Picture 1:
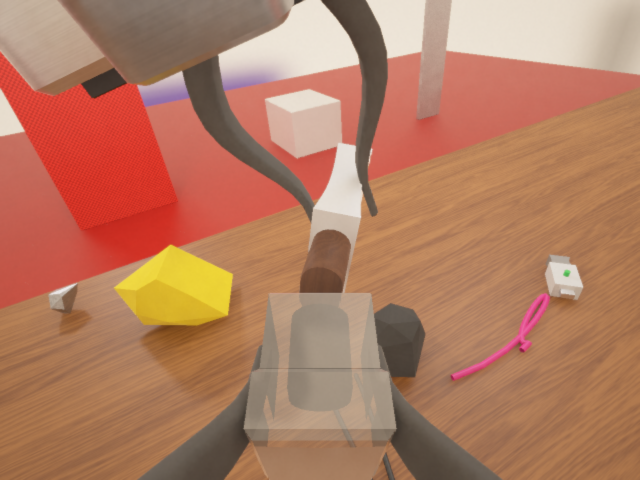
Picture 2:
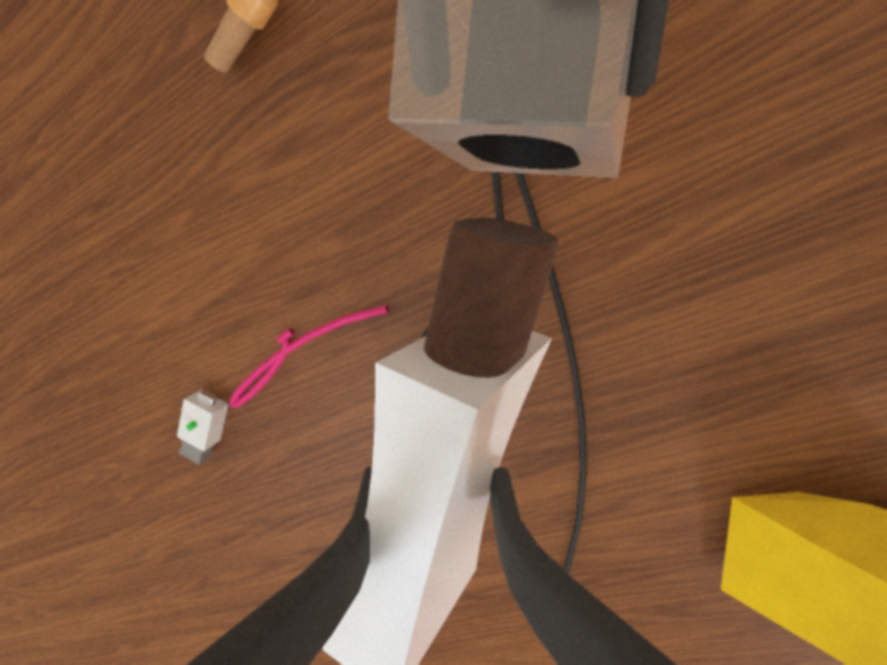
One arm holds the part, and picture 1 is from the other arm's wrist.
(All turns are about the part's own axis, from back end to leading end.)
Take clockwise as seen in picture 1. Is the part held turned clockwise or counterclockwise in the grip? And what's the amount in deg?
28.0° clockwise
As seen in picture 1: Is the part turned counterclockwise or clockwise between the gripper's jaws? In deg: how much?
28.0° clockwise
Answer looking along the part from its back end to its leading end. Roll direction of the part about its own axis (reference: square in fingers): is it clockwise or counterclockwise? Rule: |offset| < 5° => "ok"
Counterclockwise
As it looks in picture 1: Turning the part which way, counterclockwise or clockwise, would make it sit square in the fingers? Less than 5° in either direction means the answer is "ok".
Counterclockwise
